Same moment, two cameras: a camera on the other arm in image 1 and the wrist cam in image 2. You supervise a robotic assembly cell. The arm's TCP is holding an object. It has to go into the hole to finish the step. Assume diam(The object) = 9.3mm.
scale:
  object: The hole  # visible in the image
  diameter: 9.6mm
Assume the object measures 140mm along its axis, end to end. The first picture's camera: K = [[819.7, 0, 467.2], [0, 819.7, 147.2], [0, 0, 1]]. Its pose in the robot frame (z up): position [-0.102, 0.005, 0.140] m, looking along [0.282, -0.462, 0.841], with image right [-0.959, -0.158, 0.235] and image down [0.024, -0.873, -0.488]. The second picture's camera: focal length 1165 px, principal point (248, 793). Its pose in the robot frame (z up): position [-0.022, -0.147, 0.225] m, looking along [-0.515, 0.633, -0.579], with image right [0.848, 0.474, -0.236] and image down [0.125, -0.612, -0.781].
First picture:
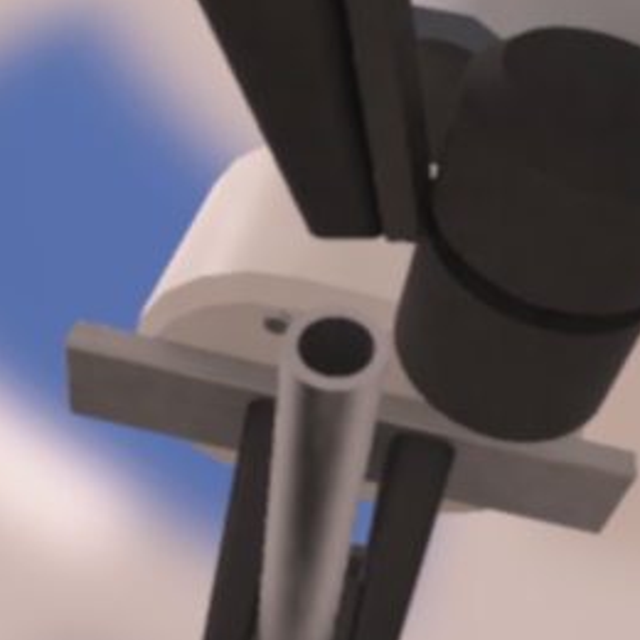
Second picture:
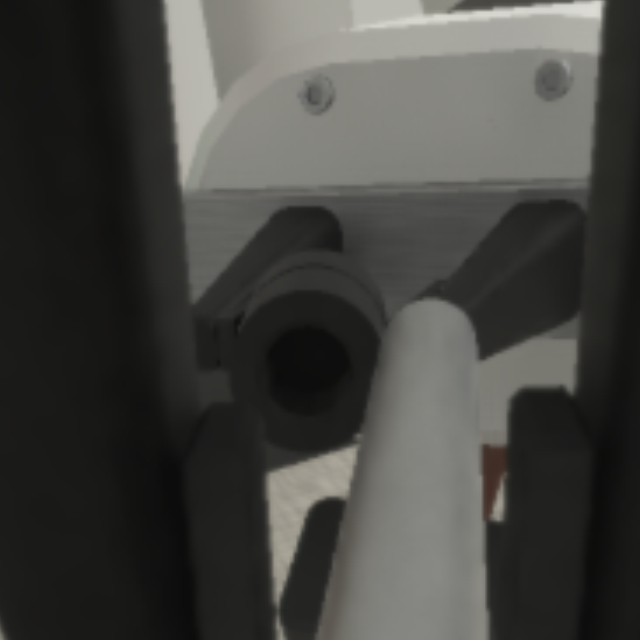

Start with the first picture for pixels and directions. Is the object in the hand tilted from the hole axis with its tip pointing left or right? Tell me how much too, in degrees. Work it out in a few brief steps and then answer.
Tip at (336, 346)
50 mm back along its center line: (298, 612)
If it were straight, that would be at (276, 607)
The difference has a component of 21.9 px right
At about 8.15 px/mm, that's 21.9 / 8.15 = 2.7 mm
Its rear end leans asin(2.7 / 50) = 3° that way, so its tip points left
=> left, 3°
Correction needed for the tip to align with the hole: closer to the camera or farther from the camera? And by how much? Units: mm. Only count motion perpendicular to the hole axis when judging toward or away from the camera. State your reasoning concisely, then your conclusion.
The first picture: tip at (336, 346), hole at (503, 343)
The second picture: tip at (428, 349), hole at (306, 374)
Let g be the gap along the axis, d the offset away from the first picture's camera, and s the offset to the right in the first picture
s ≈ -12.9 mm
In the first picture it looks 6.0 mm out along the axis: 0.68 g - 0.72 d - 0.11 s = 6.0
In the second picture it looks -4.4 mm out along the axis: 0.26 g - 0.91 d + 0.32 s = -4.4
Solving: g = 10.1 mm, d = 3.2 mm
=> closer, 3.2 mm
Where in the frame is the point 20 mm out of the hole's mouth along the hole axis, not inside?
(445, 484)
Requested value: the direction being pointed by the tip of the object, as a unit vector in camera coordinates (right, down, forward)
[0.19, -0.79, -0.58]
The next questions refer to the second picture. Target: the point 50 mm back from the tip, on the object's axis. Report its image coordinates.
(409, 559)
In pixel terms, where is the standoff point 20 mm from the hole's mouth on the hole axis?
(295, 433)
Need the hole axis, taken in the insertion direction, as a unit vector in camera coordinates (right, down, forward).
[0.09, -0.57, 0.82]
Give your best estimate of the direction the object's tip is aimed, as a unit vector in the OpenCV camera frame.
[0.15, -0.57, 0.81]
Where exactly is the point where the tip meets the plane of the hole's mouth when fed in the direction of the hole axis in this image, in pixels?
(424, 324)
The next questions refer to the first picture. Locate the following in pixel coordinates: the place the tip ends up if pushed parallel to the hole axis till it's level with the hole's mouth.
(355, 262)
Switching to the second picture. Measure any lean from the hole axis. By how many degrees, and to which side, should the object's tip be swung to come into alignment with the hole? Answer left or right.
3 degrees, left
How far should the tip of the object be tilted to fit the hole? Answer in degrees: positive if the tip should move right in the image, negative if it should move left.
-3°
